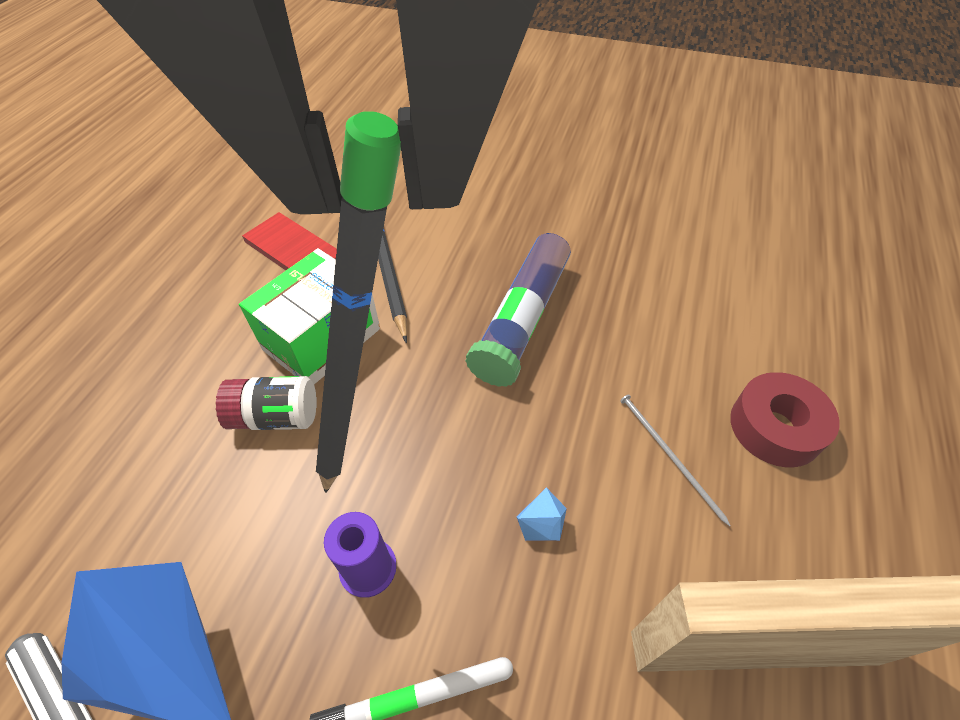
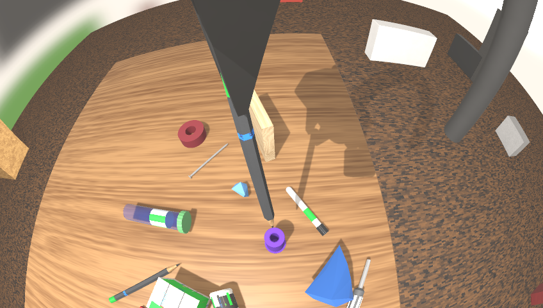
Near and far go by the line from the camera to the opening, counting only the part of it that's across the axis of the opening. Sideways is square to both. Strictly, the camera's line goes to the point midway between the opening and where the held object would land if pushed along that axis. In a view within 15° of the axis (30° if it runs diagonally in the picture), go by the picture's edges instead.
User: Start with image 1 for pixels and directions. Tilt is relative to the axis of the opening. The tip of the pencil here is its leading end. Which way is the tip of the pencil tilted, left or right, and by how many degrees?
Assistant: Left, 13 degrees
